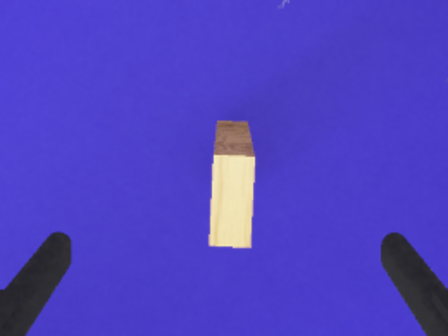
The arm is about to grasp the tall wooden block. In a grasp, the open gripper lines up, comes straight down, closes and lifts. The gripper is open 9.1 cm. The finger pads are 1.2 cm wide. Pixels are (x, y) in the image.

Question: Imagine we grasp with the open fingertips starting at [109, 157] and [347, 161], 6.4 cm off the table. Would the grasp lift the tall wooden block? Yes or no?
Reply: Yes
